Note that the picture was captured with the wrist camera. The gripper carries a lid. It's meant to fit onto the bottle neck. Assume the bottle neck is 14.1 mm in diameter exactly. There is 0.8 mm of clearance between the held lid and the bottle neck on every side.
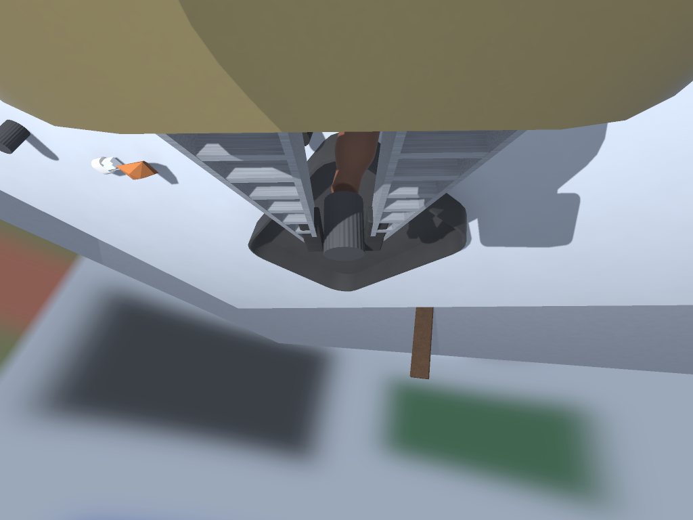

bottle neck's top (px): (344, 191)
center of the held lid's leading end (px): (343, 201)
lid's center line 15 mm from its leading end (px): (344, 229)
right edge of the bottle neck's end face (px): (357, 195)
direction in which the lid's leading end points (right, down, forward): [-0.02, -0.95, 0.33]
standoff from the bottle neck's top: 7 mm
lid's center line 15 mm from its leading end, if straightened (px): (337, 226)
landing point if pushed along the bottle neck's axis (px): (346, 190)
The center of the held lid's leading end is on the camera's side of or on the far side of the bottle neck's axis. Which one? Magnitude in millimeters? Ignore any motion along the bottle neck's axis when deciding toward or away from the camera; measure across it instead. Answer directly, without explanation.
2 mm to the camera's side
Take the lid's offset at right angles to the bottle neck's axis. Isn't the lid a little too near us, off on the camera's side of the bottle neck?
Yes
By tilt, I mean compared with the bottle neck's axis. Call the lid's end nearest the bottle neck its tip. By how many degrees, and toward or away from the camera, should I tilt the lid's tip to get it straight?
7 degrees, away from the camera.
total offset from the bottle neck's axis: 2 mm
